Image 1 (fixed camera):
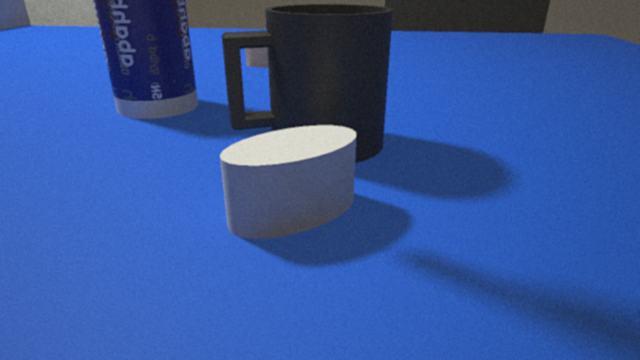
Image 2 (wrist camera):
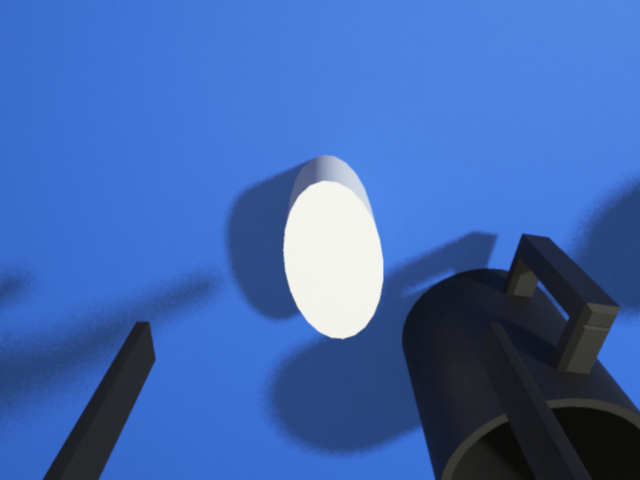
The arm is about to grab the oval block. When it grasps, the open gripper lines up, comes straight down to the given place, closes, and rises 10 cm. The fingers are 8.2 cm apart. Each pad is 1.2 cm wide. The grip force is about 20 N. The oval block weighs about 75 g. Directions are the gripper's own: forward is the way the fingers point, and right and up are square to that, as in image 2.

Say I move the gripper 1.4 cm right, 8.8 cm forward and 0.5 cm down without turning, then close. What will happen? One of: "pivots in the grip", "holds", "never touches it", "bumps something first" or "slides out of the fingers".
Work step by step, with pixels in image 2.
Open fingertips: [253, 221] and [450, 222]
Their height above the table: 2.5 cm
Way in: clear.
The fingers overlap it by 1.2 cm from their tips.
Width at the pads: 3.8 cm
Once gripped, the pads press on it about 10° from head-on.
Weight: about 75 g
Center of mass: [332, 245], 1.4 cm horizontally from the middle of where it's gripped
The pads can hold that.
Answer: holds
